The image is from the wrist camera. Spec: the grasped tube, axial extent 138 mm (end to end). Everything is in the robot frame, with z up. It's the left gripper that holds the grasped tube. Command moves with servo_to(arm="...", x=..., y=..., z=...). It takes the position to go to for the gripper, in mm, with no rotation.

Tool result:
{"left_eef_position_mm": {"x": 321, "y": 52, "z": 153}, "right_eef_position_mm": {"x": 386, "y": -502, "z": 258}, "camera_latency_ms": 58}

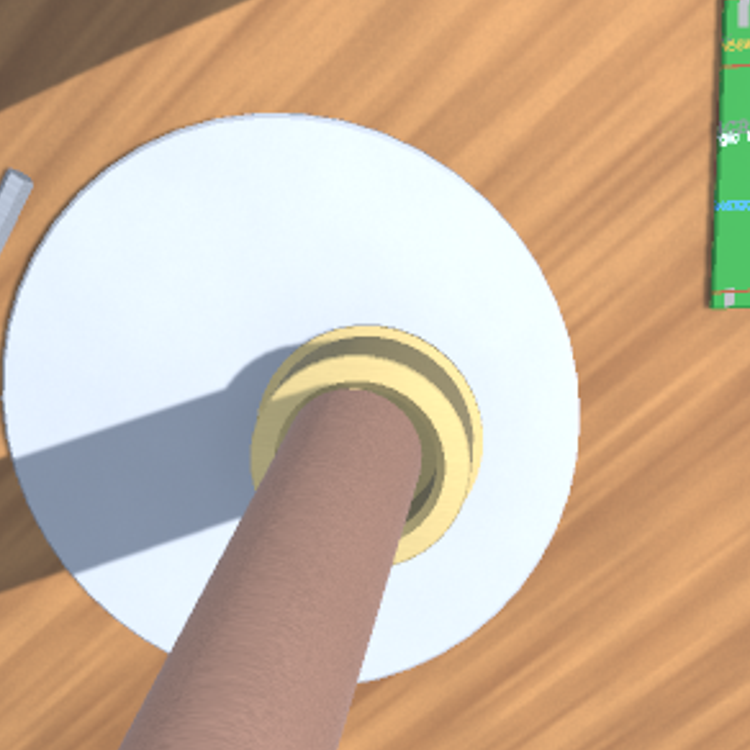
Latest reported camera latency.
58 ms
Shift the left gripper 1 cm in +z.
servo_to(arm="left", x=321, y=52, z=163)
